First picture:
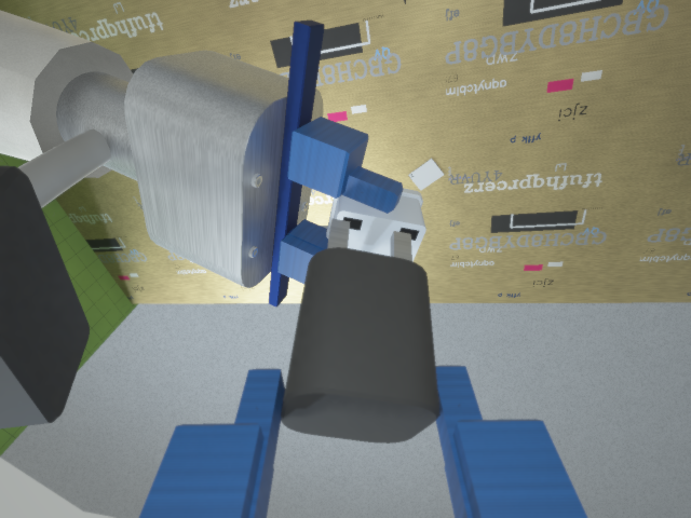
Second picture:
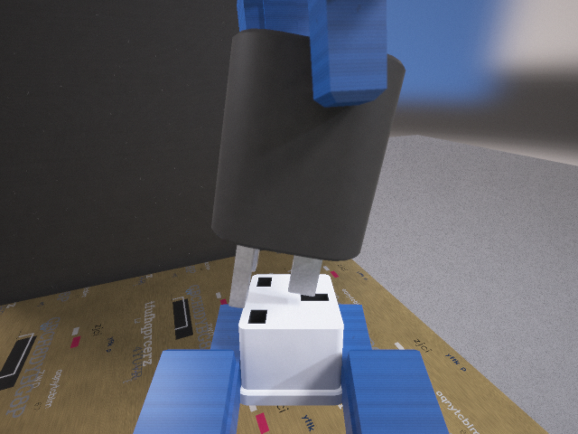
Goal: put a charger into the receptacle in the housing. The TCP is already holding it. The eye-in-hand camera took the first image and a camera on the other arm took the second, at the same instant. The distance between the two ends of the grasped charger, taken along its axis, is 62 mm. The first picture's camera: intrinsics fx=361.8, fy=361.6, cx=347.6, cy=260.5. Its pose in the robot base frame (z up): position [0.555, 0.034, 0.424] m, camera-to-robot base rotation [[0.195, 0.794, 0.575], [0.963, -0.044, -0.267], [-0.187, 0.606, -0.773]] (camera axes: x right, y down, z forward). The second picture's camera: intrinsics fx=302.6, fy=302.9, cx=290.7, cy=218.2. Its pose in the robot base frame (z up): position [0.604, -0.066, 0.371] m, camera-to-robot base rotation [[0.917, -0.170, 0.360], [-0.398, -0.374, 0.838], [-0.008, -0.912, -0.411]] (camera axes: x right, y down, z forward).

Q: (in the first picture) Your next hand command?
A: Swing the charger's back end 3 degrees right and 9 degrees towards the camera, pivoting on its tip. Move the charger 3.8 mm right and 5.6 mm away from the camera. Then push it straight in.
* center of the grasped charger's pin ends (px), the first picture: (364, 246)
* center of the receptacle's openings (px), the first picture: (374, 248)
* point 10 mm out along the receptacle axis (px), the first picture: (375, 264)
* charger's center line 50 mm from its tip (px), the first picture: (357, 376)
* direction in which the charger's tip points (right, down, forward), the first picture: [0.07, -0.77, 0.64]
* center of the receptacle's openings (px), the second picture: (291, 297)
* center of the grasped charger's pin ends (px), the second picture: (276, 288)
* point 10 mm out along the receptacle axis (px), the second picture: (291, 268)
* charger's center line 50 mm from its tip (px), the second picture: (307, 114)
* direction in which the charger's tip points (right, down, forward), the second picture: [-0.17, 0.95, 0.26]
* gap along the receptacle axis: 5.9 mm
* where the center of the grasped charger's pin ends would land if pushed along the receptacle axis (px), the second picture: (276, 305)
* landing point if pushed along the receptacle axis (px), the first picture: (364, 237)
